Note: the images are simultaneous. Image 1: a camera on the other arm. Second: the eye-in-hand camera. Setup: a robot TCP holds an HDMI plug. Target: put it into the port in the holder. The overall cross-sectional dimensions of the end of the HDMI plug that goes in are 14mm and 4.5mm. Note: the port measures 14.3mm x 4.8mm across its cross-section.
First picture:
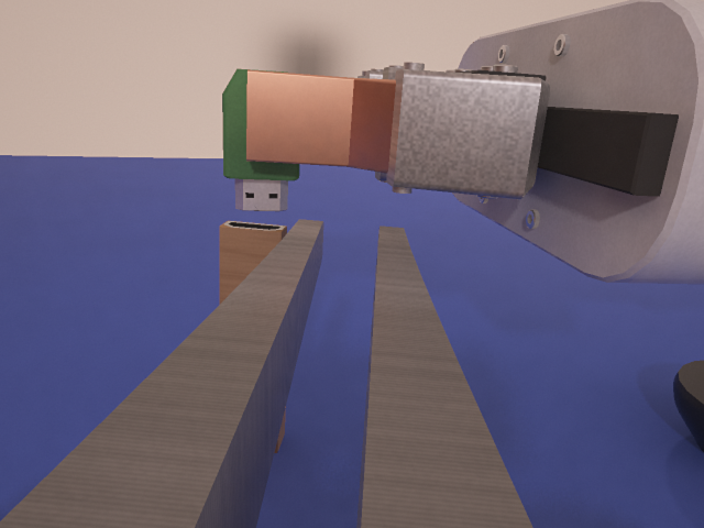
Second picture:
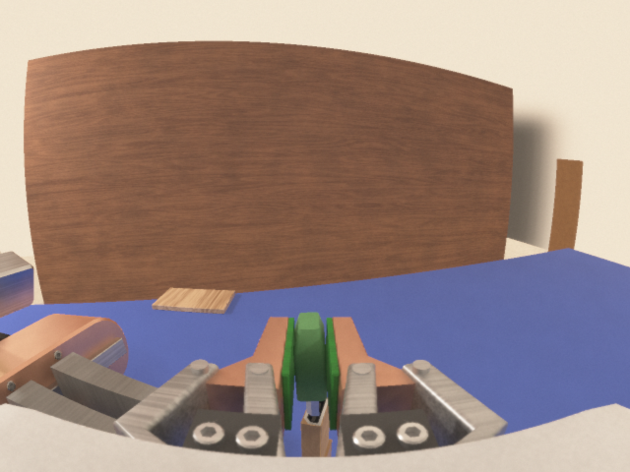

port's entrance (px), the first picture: (253, 226)
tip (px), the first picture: (261, 209)
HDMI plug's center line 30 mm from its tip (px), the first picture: (262, 94)
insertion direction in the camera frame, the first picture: [-0.07, 0.95, 0.29]
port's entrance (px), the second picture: (316, 410)
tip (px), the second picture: (312, 404)
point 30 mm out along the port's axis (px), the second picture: (316, 346)
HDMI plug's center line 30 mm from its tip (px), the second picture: (309, 335)
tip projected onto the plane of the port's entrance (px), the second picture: (312, 413)
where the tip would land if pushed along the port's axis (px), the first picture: (261, 227)
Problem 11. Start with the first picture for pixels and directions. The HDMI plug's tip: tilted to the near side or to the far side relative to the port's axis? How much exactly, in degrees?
far side, 2°
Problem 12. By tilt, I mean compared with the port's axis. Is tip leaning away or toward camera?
away
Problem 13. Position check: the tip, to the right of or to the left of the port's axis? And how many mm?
right, 2 mm
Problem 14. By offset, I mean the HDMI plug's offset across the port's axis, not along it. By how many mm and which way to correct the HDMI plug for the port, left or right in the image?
2 mm left
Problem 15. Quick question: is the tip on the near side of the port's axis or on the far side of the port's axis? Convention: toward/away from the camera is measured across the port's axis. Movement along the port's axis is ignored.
near side
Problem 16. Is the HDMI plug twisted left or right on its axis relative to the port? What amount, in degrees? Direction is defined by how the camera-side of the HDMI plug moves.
right, 14°
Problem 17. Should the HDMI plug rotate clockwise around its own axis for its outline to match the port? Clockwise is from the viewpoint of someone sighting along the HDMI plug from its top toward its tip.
yes
